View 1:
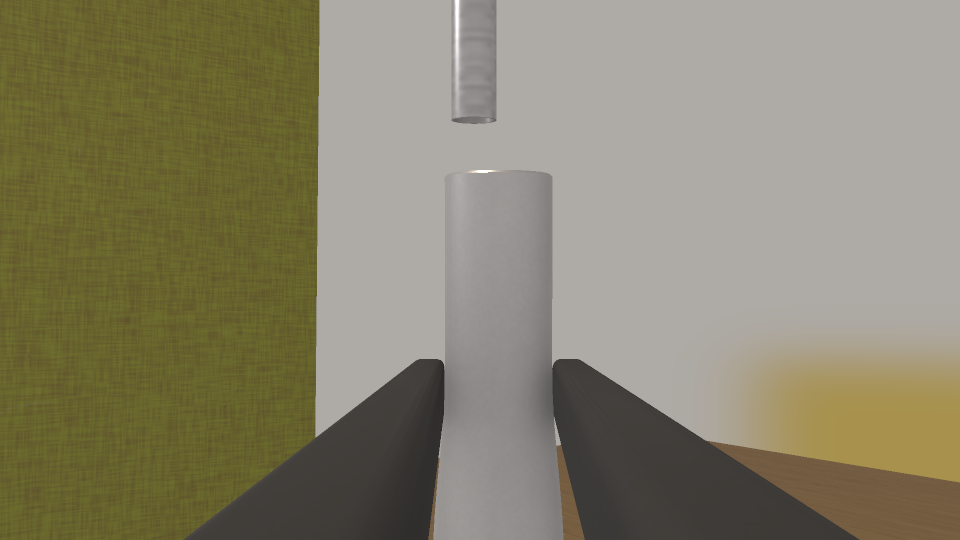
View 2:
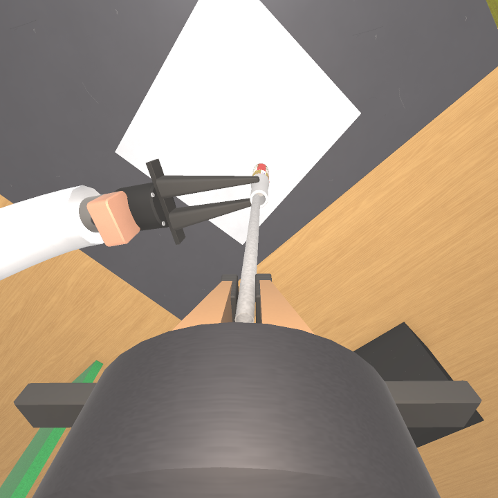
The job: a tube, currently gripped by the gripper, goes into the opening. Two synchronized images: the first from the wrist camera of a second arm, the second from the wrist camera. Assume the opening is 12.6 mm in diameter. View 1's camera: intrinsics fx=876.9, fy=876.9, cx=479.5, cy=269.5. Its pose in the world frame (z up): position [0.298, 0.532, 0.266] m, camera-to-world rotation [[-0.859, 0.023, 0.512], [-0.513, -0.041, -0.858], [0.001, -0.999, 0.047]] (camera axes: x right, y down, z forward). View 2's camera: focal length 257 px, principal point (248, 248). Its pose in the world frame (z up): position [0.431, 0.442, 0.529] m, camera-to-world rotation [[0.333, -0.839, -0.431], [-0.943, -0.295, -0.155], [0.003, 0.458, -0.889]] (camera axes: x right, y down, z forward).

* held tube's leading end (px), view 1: (474, 120)
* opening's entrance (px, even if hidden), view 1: (498, 175)
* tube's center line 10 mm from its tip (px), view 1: (474, 57)
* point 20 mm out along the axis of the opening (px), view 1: (498, 51)
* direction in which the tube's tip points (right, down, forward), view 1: [0.00, 1.00, 0.01]
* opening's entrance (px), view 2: (258, 199)
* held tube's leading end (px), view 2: (256, 198)
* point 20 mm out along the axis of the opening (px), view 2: (258, 205)
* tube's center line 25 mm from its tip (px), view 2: (255, 206)
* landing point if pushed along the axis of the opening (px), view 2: (256, 195)
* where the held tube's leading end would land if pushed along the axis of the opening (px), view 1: (474, 174)
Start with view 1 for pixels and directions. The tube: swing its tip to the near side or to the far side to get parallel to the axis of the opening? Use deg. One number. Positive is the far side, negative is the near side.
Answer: 0.0
